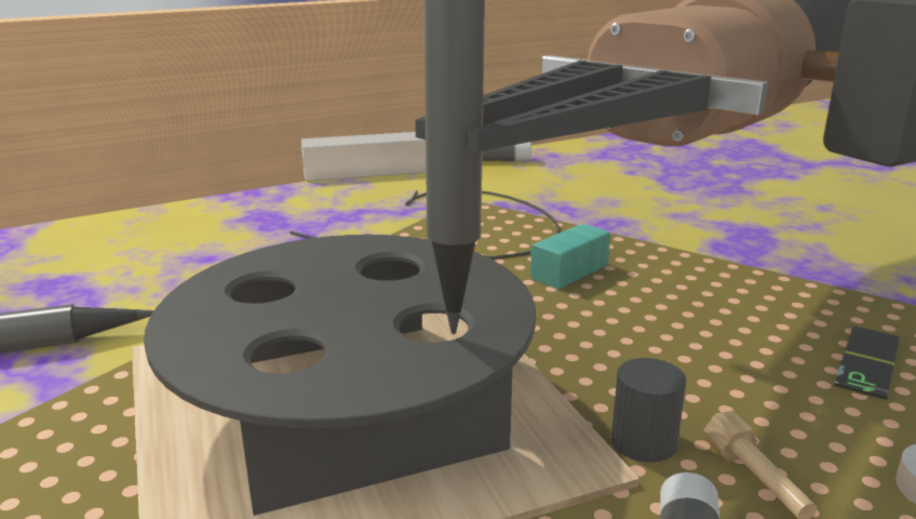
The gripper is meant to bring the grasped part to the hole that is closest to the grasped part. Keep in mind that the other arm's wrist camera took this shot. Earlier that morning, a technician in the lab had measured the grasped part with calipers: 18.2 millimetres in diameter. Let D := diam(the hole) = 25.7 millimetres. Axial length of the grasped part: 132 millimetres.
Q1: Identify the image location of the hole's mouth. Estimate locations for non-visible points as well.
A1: [433, 321]
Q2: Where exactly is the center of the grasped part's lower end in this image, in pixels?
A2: [453, 333]
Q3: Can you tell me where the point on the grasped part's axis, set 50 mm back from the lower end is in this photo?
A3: [453, 197]
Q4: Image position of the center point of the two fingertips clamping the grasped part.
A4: [445, 135]
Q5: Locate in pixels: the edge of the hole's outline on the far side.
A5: [433, 305]
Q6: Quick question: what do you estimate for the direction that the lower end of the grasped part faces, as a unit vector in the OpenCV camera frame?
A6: [0.00, 0.92, 0.39]
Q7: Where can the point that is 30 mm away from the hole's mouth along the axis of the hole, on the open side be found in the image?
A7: [432, 246]
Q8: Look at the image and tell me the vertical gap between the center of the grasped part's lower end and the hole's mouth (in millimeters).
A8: 2 mm
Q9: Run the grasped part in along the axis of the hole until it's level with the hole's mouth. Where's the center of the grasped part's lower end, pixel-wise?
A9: [453, 337]
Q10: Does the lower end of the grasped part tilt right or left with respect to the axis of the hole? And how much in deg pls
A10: 0°
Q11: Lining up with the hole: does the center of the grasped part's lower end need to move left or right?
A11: left
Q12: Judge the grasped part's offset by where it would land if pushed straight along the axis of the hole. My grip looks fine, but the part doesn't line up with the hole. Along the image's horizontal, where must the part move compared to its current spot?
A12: To the left of it.
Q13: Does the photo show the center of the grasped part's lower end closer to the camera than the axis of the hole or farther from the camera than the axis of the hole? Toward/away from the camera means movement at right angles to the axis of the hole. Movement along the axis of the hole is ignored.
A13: closer
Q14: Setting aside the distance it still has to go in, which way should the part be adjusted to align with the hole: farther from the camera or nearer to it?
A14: Farther
